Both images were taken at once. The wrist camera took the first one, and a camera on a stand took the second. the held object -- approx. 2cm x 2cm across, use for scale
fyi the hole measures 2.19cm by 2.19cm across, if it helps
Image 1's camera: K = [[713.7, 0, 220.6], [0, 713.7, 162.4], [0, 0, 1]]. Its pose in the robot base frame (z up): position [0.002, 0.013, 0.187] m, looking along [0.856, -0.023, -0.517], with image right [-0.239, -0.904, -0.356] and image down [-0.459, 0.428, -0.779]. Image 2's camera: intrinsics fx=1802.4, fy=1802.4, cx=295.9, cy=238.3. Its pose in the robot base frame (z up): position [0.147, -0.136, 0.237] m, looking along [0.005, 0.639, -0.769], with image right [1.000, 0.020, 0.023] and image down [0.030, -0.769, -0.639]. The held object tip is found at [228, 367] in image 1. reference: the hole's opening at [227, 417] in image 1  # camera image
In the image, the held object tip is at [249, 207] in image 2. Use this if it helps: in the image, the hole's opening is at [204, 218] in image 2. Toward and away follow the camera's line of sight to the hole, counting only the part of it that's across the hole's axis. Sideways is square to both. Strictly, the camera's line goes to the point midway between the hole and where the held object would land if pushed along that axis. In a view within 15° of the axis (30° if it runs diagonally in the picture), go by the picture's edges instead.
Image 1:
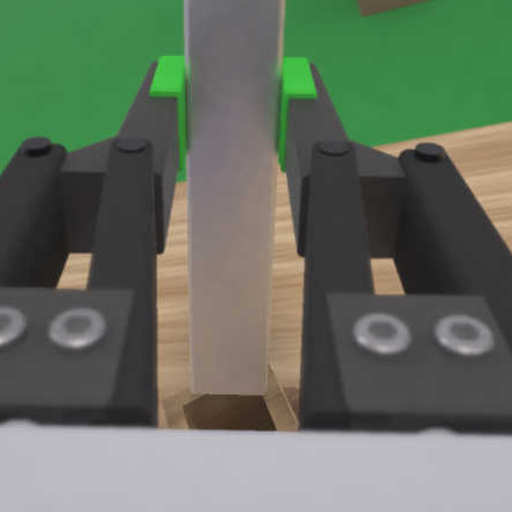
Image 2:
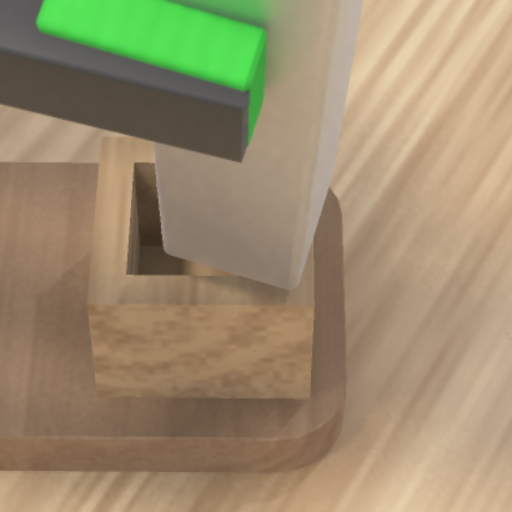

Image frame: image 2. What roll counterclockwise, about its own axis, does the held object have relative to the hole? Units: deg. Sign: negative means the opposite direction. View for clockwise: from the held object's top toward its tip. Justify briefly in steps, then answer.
Across its tip, its midline runs from [181, 188] to [316, 227]
Matched to the hole, that would run from [178, 206] to [319, 209]
So it's rolled about 16° clockwise
Final answer: -16

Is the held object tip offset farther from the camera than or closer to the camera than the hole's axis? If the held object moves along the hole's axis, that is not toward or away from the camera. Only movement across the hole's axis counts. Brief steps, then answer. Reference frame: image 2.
Image 2: tip at [249, 207], hole at [204, 218]
Image 1: tip at [228, 367], hole at [227, 417]
Let g be the gap along the axis, d the offset away from image 2's camera, and s the offset to the right in image 2
s ≈ 6.6 mm
In image 2 it looks 1.3 mm out along the axis: 0.65 g + 0.76 d - 0.01 s = 1.3
In image 1 it looks 7.2 mm across the axis (right is positive): -0.99 d + 0.12 s = 7.2
Solving: g = 9.7 mm, d = -6.5 mm
Final answer: Closer

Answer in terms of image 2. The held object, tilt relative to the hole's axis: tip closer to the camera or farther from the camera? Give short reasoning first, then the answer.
If it were straight, the held object would be seen about 41° from end-on
It's seen about 18° from end-on
Its top leans 41 - 18 = 23° closer to the camera, so its tip points farther from the camera
Final answer: Farther

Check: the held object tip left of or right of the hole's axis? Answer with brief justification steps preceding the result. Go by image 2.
Tip at [249, 207], hole at [204, 218]
Gap along the axis ≈ 9.7 mm
Pushed straight in, it lands at [248, 250]
Its miss has a component of 44.5 px right
Scale that way ≈ 6.78 px/mm
Offset = 44.5 / 6.78 = 6.6 mm
Final answer: Right

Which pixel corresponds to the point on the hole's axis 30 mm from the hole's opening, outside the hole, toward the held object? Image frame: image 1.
[185, 345]

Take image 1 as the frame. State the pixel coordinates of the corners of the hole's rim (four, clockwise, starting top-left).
[182, 406], [251, 371], [277, 430], [200, 469]

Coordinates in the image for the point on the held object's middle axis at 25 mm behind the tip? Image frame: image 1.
[230, 292]

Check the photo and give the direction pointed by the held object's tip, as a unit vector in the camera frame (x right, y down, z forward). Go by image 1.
[-0.01, 0.89, 0.45]

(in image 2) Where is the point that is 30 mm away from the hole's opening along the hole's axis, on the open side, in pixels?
[200, 75]

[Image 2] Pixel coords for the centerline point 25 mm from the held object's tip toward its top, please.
[251, 146]

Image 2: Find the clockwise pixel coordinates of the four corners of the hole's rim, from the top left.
[134, 162], [277, 164], [277, 276], [126, 274]

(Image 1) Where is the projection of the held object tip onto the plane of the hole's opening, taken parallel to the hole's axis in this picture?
[241, 389]
